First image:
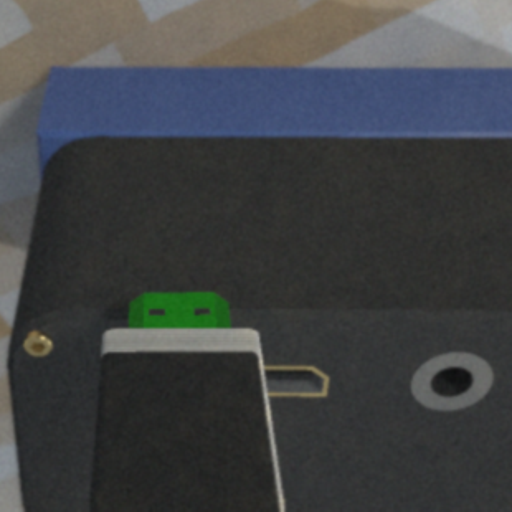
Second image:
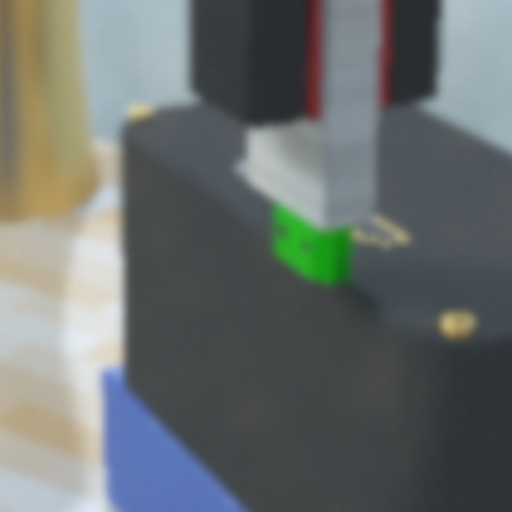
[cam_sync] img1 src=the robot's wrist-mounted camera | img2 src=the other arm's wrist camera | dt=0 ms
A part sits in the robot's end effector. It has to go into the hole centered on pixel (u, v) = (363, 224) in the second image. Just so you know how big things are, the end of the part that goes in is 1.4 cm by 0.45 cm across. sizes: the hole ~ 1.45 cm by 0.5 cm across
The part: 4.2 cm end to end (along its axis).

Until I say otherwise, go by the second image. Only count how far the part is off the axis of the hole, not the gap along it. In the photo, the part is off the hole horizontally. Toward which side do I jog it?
The right side

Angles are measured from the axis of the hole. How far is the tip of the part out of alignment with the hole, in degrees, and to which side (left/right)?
2 degrees, right

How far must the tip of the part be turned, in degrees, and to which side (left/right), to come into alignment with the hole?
2 degrees, left

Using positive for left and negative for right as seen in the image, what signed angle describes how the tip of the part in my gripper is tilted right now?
-2°

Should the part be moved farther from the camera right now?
Yes

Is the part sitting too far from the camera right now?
No
